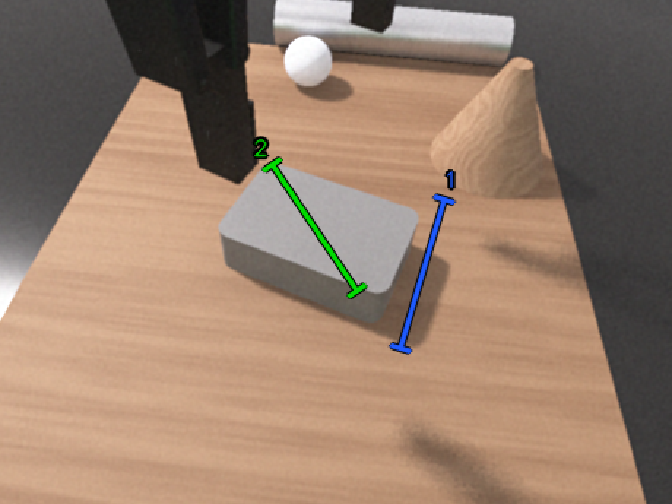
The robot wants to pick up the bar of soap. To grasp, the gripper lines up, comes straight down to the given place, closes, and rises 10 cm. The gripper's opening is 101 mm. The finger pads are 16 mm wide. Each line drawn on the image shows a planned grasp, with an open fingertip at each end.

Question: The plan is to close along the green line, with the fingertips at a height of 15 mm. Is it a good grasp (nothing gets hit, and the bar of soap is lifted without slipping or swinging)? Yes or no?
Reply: No
